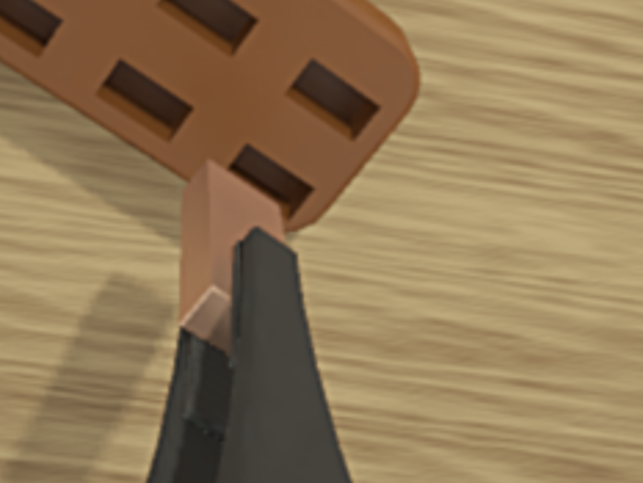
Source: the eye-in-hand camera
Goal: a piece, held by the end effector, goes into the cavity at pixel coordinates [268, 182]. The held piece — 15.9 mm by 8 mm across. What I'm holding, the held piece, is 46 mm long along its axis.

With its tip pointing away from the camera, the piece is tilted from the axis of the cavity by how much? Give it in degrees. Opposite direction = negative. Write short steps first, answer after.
If it were straight, the piece would be seen about 25° from end-on
It's seen about 25° from end-on
Its tail end leans 25 - 25 = 0°
Final answer: 0

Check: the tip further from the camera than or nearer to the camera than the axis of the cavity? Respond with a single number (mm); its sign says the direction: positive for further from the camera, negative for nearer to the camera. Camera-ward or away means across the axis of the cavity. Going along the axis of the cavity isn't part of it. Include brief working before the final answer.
Tip at [230, 197], cavity at [268, 182]
Gap along the axis ≈ 18.4 mm
Pushed straight in, it lands at [232, 158]
Its miss has a component of 24.0 px nearer to the camera
Scale that way ≈ 4.65 px/mm
Offset = 24.0 / 4.65 = 5.2 mm
Final answer: -5.2
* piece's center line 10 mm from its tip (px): [232, 222]
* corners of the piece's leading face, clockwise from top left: [208, 157], [278, 204], [252, 236], [181, 190]
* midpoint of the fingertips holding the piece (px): [238, 279]
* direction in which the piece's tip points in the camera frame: [-0.08, -0.45, 0.89]
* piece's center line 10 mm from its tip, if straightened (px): [229, 222]
